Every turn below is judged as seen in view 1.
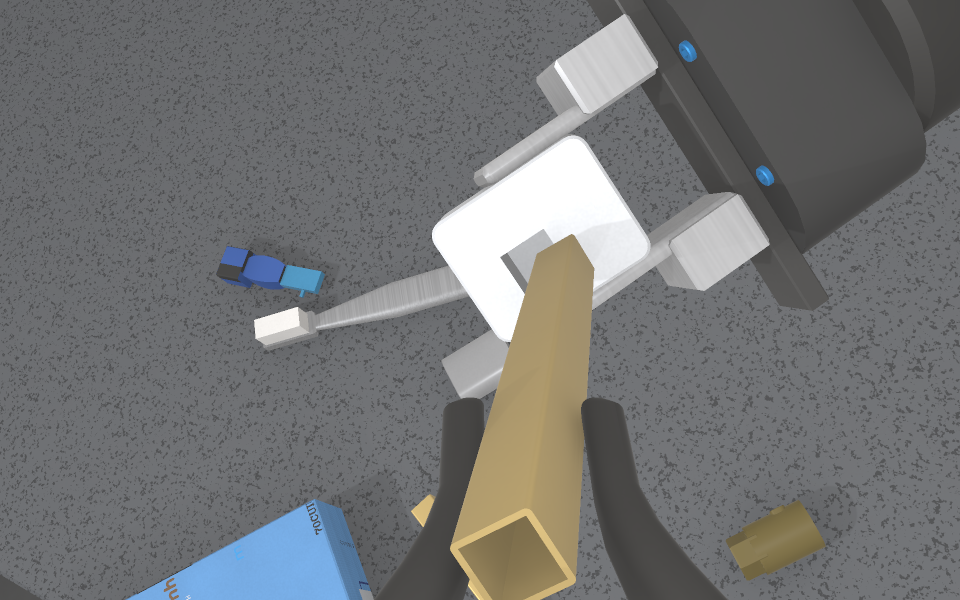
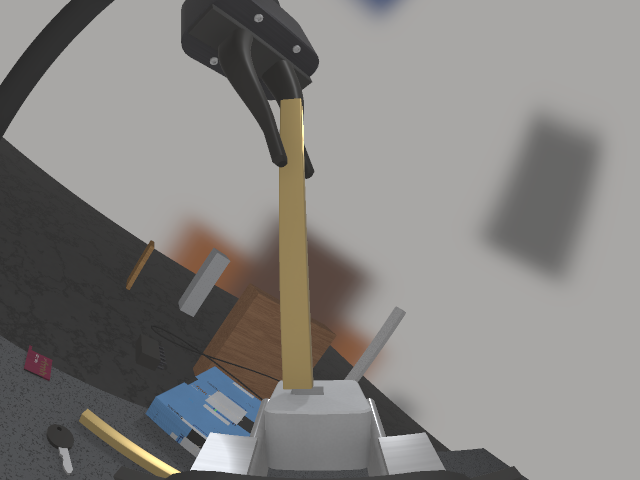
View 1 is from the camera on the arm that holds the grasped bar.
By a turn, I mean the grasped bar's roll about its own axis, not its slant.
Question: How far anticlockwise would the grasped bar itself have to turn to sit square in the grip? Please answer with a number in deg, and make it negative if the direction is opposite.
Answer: -32
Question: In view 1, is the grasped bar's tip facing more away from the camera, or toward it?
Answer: Away
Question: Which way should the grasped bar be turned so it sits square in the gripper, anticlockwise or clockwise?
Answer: Clockwise
